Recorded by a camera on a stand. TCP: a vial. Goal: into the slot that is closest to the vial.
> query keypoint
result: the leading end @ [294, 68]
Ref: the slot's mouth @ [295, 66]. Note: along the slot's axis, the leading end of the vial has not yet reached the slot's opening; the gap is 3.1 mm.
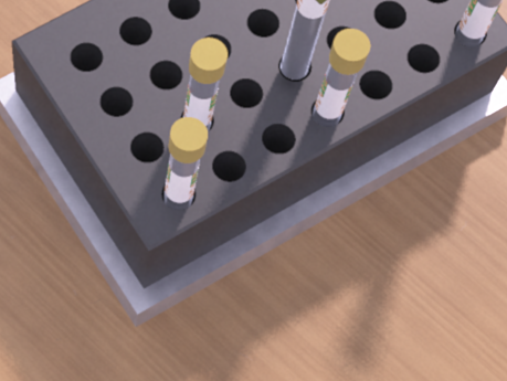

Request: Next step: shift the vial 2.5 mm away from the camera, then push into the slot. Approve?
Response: Yes. It's already straight, so go ahead.
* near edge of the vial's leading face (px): [291, 79]
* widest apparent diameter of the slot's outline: 34 px
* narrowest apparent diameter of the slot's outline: 29 px
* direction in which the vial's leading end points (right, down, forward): [0.01, 0.36, 0.93]
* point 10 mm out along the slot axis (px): [298, 54]
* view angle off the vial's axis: 29°
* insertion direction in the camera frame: [0.00, 0.36, 0.93]
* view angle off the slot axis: 29°
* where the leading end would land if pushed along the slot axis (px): [293, 72]
